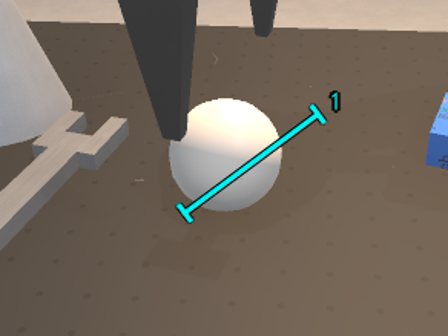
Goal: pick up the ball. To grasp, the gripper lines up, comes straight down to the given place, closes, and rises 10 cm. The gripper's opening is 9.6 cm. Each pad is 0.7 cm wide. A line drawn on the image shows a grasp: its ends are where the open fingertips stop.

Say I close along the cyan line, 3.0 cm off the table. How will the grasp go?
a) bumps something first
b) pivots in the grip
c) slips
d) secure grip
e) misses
c
